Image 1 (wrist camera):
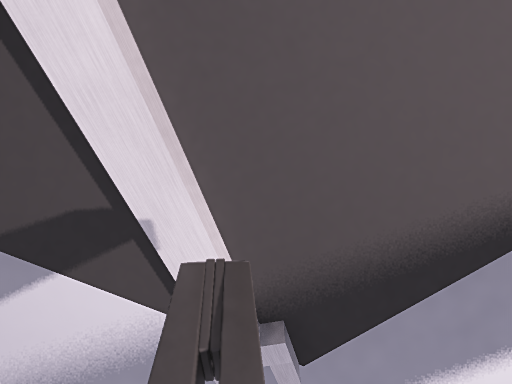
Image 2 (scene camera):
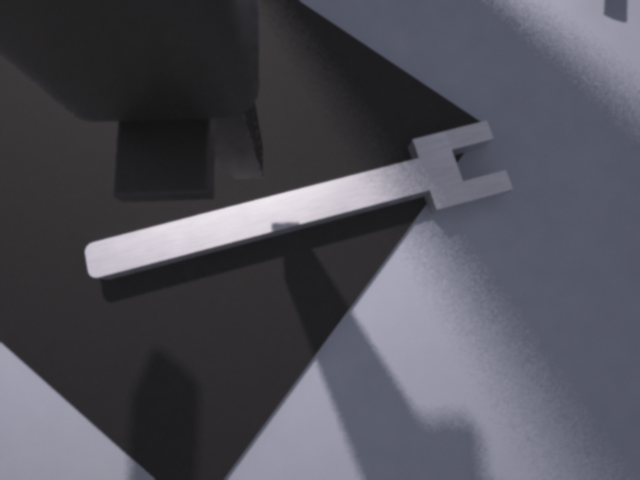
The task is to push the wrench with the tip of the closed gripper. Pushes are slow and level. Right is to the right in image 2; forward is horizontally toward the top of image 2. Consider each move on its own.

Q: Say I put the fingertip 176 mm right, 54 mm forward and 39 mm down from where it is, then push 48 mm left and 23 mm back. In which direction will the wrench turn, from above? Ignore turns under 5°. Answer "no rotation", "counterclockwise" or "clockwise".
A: no rotation

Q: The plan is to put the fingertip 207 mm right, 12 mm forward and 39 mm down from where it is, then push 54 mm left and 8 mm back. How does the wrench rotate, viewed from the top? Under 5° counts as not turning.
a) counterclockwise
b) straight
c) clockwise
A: b

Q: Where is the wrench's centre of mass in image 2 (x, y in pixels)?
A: (318, 204)

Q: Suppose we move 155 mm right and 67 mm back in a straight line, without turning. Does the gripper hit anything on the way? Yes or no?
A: No

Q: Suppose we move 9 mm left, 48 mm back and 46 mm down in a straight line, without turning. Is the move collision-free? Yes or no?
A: No

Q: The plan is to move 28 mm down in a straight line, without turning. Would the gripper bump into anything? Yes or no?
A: No

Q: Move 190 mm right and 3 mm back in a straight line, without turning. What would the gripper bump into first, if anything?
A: Nothing
